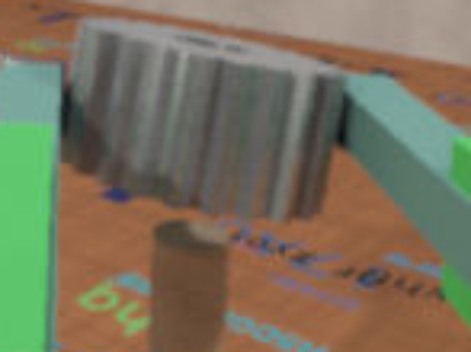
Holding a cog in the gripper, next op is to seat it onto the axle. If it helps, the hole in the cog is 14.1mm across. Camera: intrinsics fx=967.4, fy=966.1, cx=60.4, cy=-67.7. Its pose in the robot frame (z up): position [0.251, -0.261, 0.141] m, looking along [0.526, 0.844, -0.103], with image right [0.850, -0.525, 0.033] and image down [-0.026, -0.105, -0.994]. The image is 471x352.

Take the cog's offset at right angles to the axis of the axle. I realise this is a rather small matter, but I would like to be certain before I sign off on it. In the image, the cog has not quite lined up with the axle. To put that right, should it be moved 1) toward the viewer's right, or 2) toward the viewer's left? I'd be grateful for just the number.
1
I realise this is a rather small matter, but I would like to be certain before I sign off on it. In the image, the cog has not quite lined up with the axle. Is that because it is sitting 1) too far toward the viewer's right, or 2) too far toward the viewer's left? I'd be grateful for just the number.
2
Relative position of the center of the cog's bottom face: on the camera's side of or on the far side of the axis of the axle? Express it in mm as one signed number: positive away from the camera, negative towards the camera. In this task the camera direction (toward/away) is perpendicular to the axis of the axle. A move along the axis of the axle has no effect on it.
-0.2
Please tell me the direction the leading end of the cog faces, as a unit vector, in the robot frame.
[-0.18, 0.00, -0.98]
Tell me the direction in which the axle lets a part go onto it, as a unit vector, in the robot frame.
[0.00, 0.00, -1.00]
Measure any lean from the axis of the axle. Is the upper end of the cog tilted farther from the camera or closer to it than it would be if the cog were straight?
farther
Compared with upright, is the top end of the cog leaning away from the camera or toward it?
away
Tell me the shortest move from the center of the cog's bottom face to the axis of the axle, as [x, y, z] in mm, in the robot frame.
[1.1, -0.7, 0.0]
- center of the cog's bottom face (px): (186, 176)
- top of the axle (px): (191, 235)
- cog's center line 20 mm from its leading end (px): (207, 65)
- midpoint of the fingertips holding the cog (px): (192, 93)
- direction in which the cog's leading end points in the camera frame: [-0.18, 0.98, 0.01]
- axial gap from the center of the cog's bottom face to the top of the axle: 10.8 mm
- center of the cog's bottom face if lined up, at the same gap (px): (194, 176)
